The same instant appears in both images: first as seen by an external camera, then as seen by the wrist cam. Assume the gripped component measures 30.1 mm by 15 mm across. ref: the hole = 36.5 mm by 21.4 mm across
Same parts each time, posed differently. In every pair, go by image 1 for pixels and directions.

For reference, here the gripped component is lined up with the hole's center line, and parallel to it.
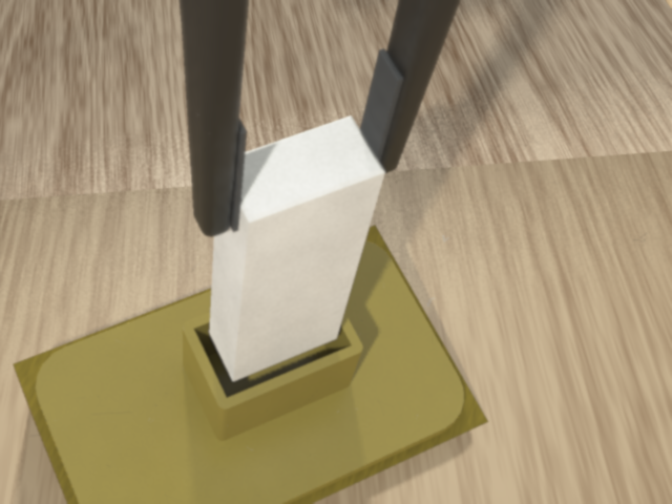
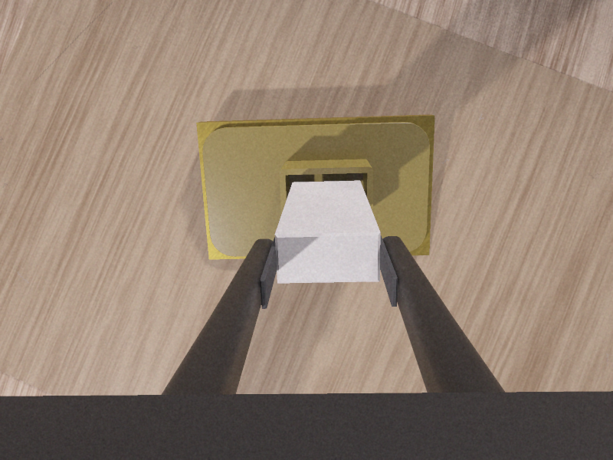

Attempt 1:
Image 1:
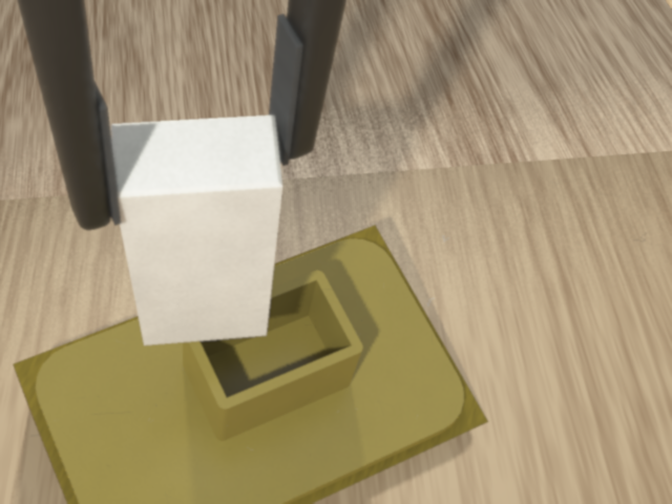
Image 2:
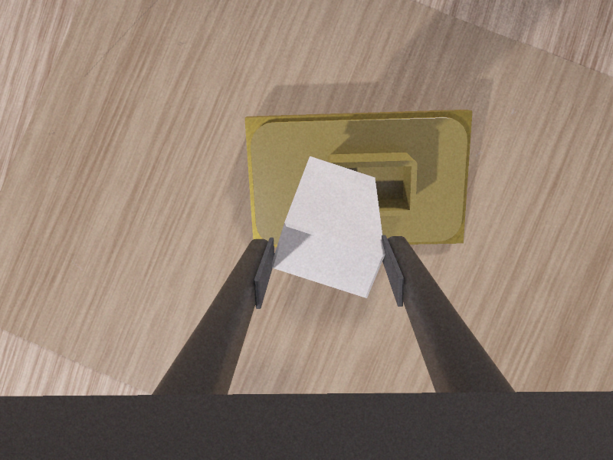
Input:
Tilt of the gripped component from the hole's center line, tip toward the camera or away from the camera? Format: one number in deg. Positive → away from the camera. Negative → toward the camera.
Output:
5
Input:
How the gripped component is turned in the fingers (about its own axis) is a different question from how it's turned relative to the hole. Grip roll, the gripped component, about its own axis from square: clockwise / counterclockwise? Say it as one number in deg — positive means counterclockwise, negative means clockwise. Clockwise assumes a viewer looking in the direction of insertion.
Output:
-19
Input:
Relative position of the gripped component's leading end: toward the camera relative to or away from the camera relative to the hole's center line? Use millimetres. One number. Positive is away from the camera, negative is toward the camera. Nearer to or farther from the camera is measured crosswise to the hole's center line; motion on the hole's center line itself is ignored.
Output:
-2.2
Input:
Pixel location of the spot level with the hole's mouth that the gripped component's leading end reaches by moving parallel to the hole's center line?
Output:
(202,337)
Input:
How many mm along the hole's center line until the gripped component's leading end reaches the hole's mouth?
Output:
15.4 mm
